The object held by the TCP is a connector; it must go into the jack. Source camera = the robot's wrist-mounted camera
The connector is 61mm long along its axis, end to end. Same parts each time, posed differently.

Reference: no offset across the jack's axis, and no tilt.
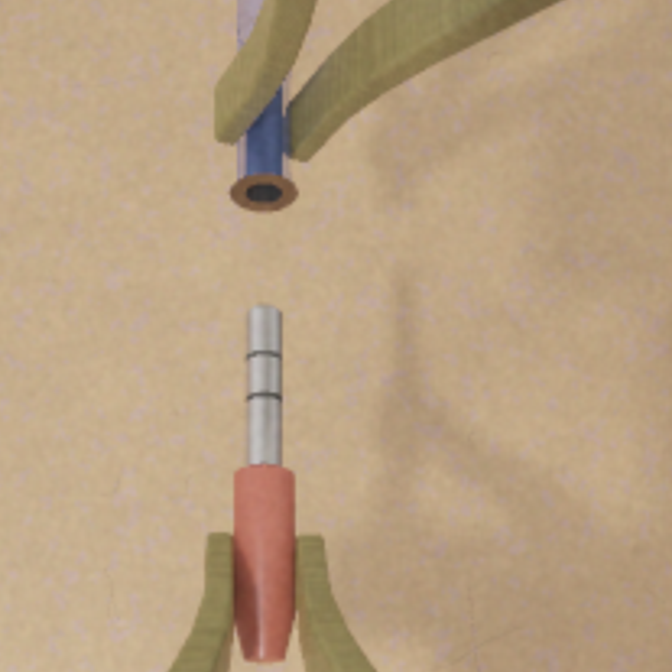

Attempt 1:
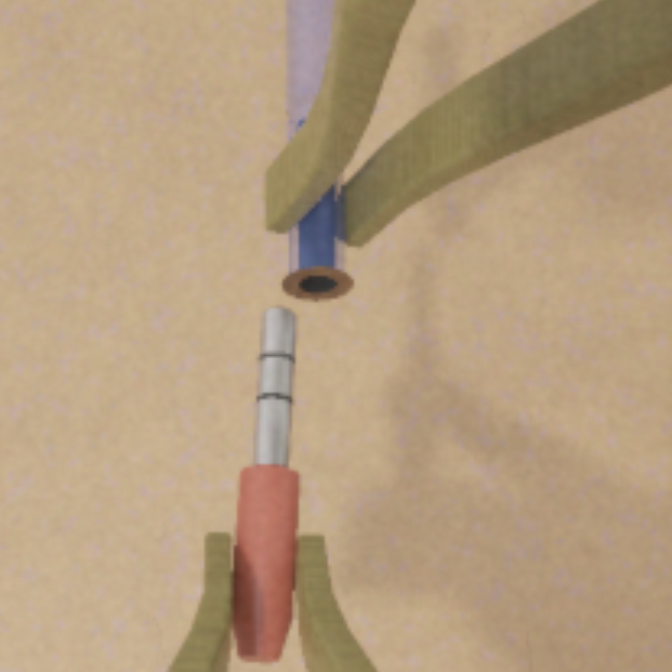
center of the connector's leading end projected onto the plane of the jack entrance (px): (279, 299)
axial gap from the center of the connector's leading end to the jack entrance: 2.4 mm
